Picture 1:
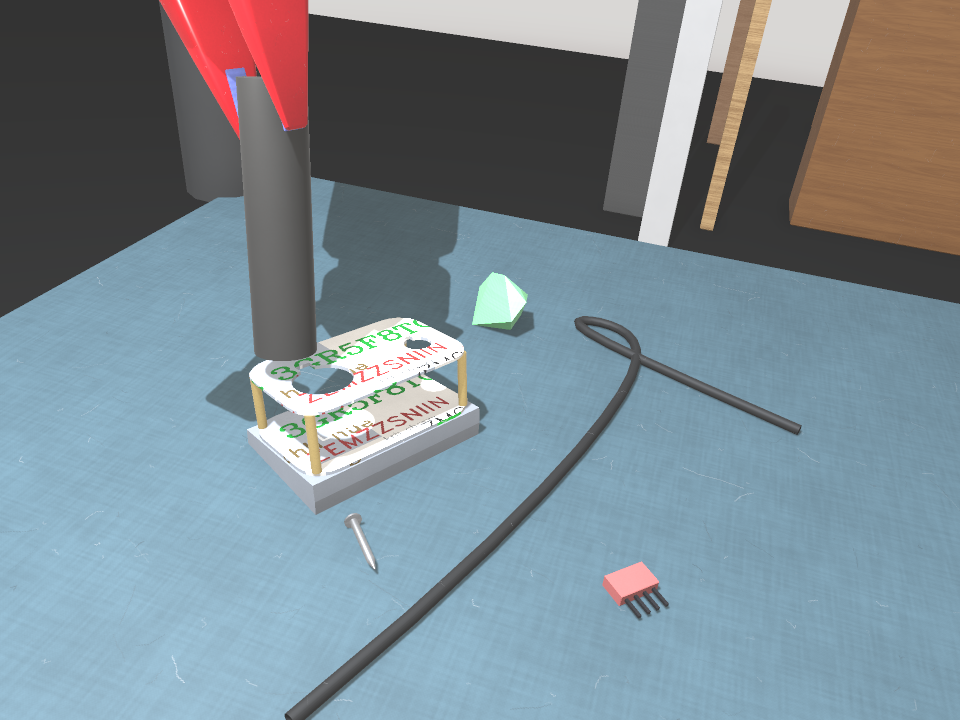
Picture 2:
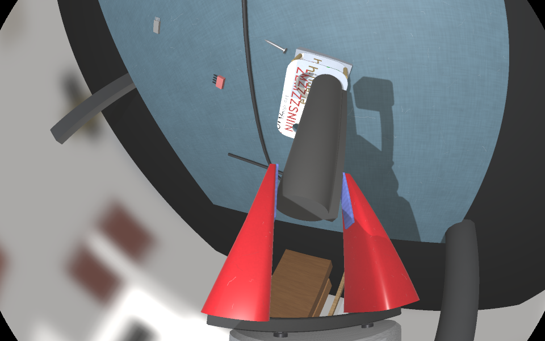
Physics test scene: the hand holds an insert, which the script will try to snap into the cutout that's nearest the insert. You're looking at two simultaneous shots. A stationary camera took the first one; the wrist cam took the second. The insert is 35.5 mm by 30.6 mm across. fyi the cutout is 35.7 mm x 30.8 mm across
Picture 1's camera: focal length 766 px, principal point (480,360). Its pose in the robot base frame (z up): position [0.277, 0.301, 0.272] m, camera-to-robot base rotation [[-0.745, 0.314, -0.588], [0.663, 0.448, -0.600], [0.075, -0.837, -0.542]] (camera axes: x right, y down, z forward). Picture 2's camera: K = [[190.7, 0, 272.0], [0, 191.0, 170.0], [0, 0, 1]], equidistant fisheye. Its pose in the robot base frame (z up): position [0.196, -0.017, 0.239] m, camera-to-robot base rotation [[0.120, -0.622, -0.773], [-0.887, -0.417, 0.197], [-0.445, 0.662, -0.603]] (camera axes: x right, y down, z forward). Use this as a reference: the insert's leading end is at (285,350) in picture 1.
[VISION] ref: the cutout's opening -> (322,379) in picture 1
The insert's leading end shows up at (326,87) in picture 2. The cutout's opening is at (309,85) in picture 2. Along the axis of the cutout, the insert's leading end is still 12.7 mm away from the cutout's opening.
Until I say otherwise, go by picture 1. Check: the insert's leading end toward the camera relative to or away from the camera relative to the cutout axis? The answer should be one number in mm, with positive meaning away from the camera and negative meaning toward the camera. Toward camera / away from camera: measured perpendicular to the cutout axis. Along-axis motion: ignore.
11.6
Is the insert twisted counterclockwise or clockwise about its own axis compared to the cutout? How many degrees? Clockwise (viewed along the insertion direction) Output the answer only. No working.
0°
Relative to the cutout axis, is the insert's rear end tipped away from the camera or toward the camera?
away
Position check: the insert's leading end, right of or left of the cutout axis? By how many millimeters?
left, 16.1 mm
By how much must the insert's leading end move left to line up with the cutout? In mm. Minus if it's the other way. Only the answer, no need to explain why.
-16.1
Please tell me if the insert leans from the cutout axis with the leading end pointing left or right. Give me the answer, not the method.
left
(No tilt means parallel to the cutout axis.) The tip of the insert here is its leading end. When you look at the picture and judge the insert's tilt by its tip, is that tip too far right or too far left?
The tip is too far left.
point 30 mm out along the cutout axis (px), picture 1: (316,324)
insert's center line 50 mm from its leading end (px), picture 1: (280,252)
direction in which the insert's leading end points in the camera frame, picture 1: [-0.04, 0.93, 0.36]
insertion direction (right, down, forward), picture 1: [0.01, 0.89, 0.46]
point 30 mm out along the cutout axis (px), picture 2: (304,97)
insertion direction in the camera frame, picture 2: [0.33, -0.71, 0.62]
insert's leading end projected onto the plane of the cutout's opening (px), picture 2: (327,83)
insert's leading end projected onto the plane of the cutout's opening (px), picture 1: (289,372)
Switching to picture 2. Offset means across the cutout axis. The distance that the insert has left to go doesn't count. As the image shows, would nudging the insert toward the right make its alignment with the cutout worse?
Yes
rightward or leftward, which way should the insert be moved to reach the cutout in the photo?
leftward
